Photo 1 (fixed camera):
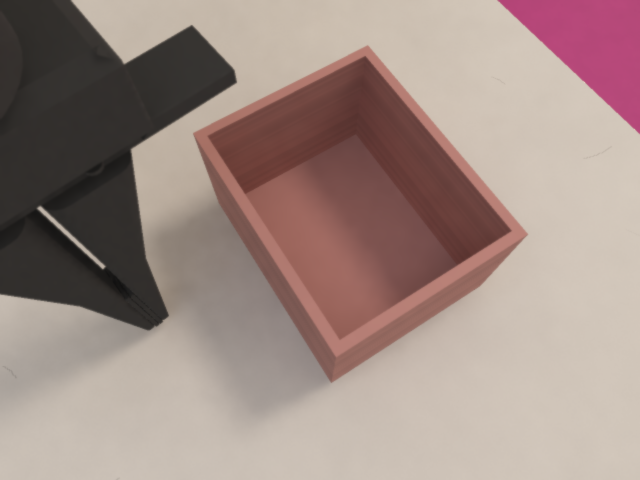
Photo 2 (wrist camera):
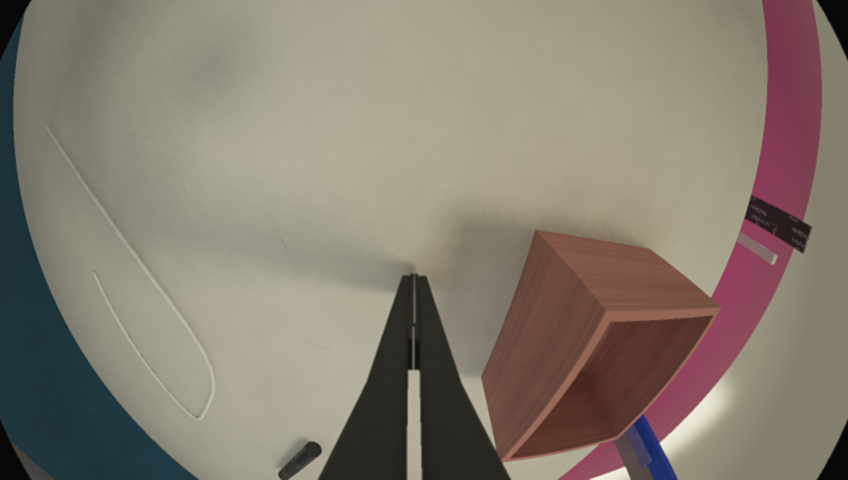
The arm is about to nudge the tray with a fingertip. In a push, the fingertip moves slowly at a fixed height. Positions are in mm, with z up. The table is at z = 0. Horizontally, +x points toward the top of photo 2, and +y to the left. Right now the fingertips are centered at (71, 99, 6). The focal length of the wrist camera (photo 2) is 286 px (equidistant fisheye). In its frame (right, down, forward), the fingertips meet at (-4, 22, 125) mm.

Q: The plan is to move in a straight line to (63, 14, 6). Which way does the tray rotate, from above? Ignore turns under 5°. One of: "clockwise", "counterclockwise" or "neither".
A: clockwise
